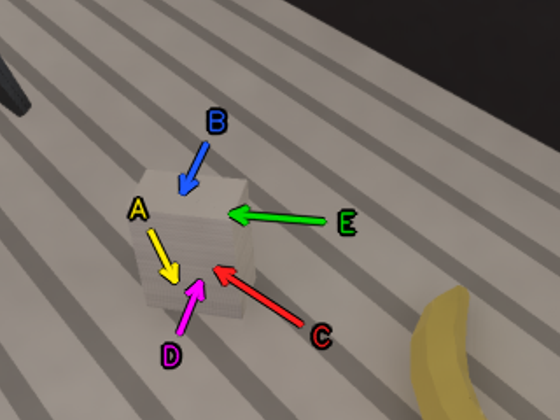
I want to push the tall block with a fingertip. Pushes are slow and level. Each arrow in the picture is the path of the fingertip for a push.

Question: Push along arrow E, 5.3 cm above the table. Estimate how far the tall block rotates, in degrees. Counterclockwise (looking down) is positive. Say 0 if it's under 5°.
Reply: 20
